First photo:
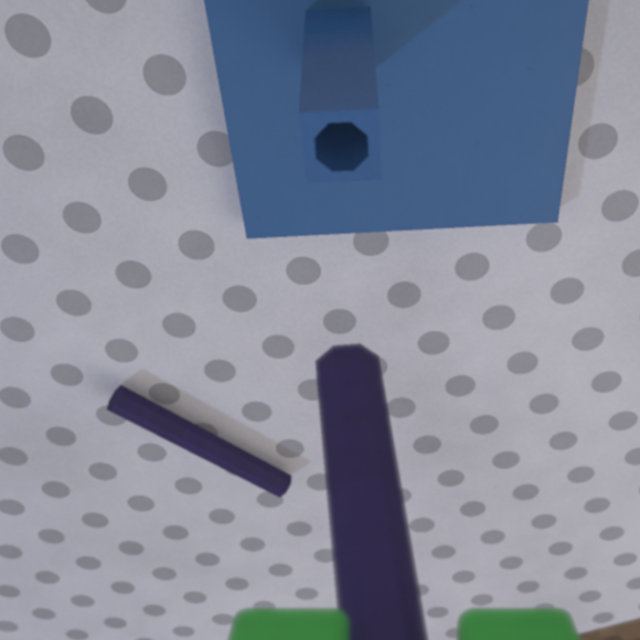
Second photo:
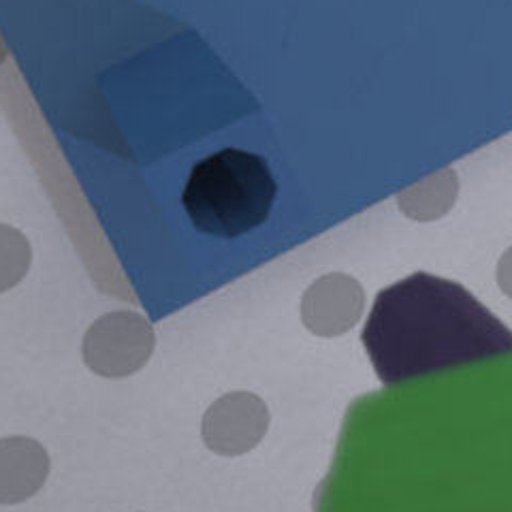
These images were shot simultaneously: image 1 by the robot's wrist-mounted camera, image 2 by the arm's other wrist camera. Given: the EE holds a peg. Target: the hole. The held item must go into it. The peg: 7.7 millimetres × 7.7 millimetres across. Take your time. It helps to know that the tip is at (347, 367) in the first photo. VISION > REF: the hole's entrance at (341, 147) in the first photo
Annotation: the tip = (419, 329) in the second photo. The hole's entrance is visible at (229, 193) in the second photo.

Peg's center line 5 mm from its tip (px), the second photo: (438, 351)
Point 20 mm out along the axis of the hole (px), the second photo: (274, 262)
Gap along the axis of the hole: 43.5 mm
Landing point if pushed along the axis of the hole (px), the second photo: (284, 163)
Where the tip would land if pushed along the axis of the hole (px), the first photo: (344, 179)
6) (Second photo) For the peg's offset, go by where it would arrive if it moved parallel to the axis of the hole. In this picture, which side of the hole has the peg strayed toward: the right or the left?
It has strayed toward the right.
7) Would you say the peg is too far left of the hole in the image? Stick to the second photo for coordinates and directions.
No
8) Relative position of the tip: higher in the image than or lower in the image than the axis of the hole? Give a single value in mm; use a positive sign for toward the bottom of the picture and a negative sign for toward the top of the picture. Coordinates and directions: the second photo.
-2.2
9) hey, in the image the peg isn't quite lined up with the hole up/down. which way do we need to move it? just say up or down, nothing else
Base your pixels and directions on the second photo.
down
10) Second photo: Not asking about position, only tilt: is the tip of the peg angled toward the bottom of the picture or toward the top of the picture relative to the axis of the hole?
Down
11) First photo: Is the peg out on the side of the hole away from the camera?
Yes
